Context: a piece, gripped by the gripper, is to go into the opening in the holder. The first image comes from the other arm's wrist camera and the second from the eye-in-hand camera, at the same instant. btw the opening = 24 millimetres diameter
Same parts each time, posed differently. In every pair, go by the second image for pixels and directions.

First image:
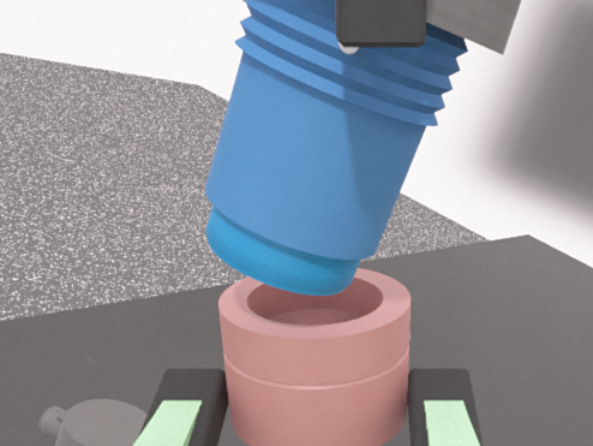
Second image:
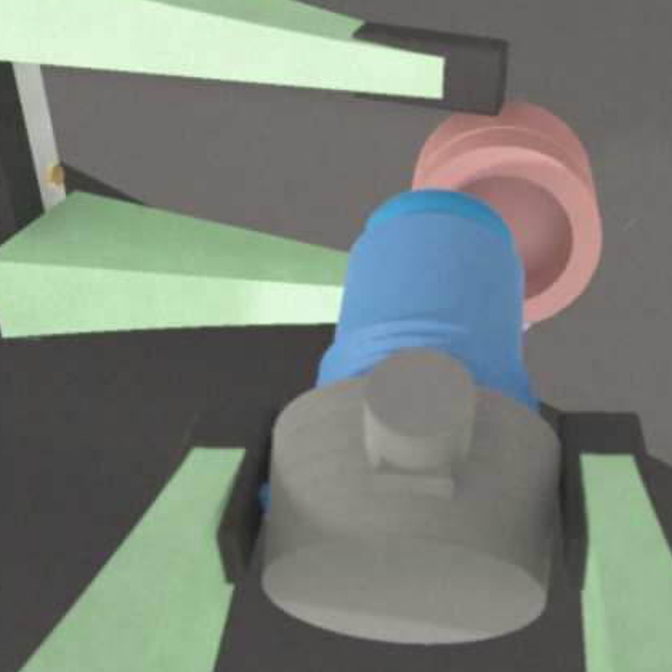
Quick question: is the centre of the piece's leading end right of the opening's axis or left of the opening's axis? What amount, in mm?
10.3 mm left

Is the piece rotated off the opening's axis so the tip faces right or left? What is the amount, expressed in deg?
0°
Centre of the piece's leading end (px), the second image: x=439, y=241
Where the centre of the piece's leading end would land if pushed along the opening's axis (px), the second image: x=443, y=212

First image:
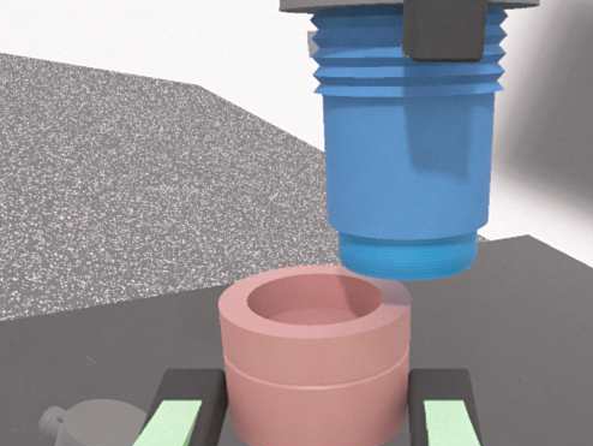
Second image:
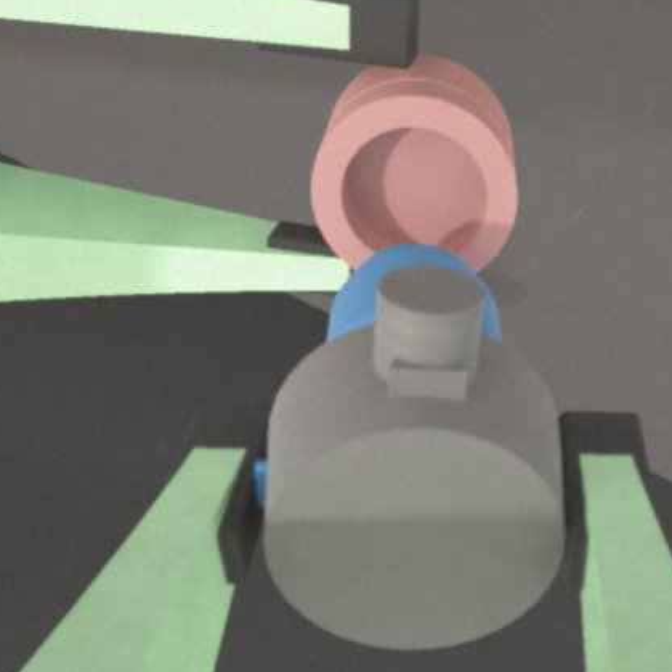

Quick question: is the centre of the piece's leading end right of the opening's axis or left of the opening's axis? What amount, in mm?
1.9 mm right

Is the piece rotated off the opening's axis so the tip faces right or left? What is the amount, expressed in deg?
3° left
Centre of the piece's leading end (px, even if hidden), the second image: x=414, y=305
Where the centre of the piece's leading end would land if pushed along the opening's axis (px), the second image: x=416, y=287
